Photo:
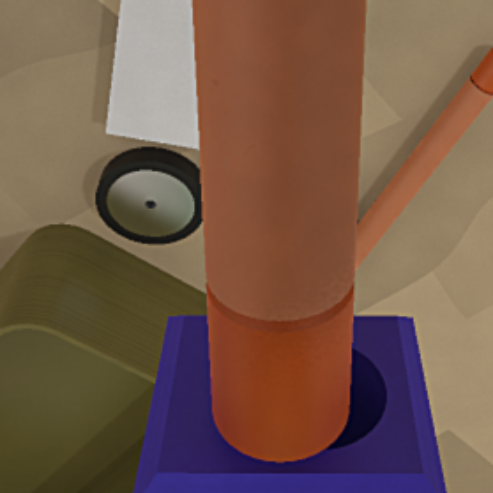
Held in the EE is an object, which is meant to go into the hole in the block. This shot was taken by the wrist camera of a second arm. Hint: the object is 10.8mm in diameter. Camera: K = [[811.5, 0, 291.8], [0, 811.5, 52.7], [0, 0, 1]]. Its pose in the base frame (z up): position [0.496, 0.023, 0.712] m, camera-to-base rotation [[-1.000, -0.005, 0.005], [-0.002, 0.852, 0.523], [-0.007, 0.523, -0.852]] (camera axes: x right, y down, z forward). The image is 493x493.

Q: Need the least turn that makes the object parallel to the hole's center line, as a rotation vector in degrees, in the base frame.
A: [0, 0, 0]

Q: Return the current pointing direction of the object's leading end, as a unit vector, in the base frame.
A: [0.00, 0.99, 0.13]

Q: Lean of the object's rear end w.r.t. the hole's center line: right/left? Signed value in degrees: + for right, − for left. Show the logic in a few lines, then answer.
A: Leading end at (280, 412)
20 mm back along its center line: (280, 199)
If it were straight, that would be at (280, 199)
The difference has a component of 0.0 px left
At about 14.45 px/mm, that's 0.0 / 14.45 = 0.0 mm
Its rear end leans asin(0.0 / 20) = 0° that way
So: 0

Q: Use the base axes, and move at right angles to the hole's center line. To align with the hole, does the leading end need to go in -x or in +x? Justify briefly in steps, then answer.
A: Move right ≈ 2.8 mm, along [-1.00, 0.00, 0.01]
Move away from the camera ≈ 2.5 mm, along [-0.01, 0.13, -0.99]
x: 2.8 × -1.0 + 2.5 × -0.01 = -2.8 mm
So: -x

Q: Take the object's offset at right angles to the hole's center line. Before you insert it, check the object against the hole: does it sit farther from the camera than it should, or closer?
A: Closer
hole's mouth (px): (316, 390)
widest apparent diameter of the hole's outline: 141 px
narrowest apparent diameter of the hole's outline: 110 px
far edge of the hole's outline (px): (315, 339)
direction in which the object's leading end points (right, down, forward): [0.00, 0.91, 0.41]

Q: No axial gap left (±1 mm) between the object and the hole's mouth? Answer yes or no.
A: yes
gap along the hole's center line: 0.3 mm
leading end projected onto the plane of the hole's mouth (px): (281, 415)
